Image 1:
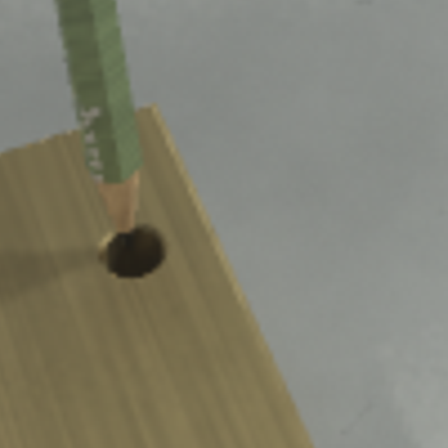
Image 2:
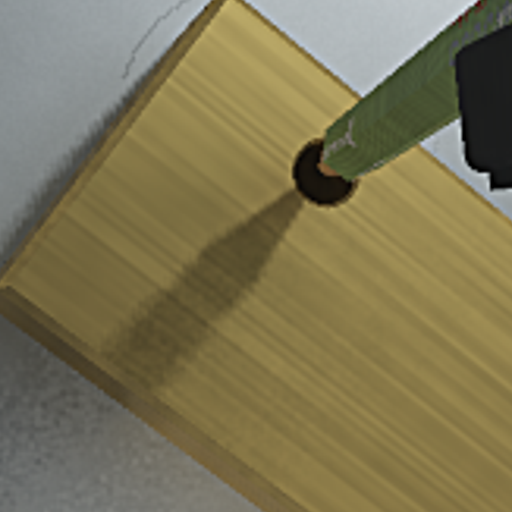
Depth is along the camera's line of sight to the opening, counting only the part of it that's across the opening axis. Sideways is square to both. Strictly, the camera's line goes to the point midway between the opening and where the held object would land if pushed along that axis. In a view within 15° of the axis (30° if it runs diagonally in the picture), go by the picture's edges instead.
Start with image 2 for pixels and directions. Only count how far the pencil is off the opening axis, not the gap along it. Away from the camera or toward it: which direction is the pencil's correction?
Away from the camera.
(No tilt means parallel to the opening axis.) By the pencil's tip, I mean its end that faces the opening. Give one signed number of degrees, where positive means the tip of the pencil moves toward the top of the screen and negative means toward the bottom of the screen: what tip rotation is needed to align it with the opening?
4
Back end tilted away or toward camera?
toward
